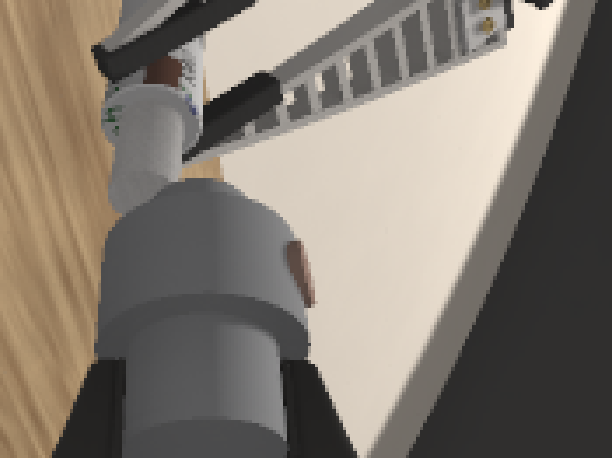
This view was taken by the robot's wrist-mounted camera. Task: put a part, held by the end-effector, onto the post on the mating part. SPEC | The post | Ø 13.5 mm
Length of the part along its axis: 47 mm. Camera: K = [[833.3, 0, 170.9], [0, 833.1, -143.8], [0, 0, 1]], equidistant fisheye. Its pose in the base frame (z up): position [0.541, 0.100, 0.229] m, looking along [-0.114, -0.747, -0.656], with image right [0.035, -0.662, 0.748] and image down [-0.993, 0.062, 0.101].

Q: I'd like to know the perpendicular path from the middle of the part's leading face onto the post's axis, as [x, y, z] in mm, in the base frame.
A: [-7.2, 5.1, -9.1]

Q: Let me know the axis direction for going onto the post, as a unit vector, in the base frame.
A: [0.24, -0.75, -0.62]

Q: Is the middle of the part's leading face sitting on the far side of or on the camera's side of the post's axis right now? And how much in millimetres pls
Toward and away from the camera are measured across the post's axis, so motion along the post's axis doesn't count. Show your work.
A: Leading end at [199, 211], post at [143, 197]
Gap along the axis ≈ 10.8 mm
Pushed straight on, it lands at [200, 171]
Its miss has a component of 29.6 px towards the camera
Scale that way ≈ 3.85 px/mm
Offset = 29.6 / 3.85 = 7.7 mm
Final answer: camera's side, 7.7 mm

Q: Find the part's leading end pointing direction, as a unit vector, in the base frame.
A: [0.27, -0.72, -0.64]

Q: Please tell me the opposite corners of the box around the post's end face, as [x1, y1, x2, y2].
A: [107, 171, 179, 221]

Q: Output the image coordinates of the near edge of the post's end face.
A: [144, 171]

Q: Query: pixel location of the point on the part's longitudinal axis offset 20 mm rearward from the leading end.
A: [201, 302]

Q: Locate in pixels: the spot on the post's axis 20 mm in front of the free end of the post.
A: [135, 275]

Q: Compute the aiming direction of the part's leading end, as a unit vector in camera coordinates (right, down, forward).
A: [0.01, -0.38, 0.92]

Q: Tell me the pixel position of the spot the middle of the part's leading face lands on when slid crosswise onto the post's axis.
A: [139, 237]

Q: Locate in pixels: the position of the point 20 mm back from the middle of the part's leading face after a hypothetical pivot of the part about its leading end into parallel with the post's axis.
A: [196, 299]
